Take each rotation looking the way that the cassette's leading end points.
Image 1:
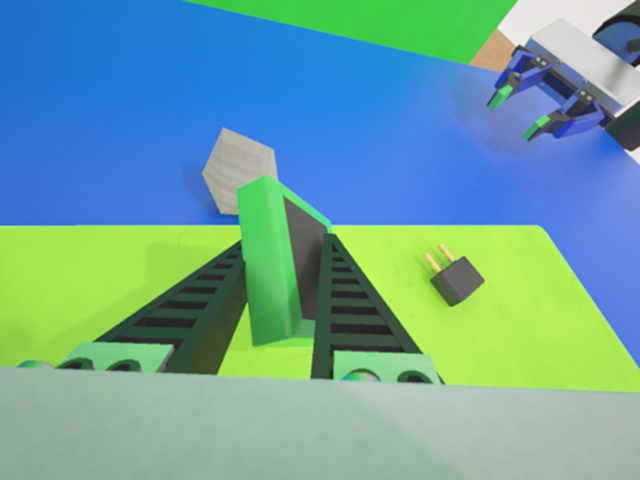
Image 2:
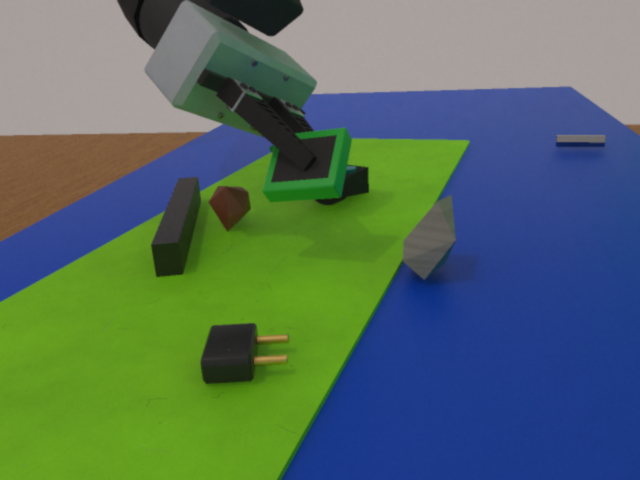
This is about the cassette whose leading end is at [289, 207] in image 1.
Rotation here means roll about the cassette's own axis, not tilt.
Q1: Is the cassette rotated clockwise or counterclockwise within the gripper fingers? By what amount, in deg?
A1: counterclockwise, 25 degrees
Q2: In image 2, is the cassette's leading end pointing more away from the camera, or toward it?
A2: toward
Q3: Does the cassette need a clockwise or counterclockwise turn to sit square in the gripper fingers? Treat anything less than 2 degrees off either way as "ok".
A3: clockwise
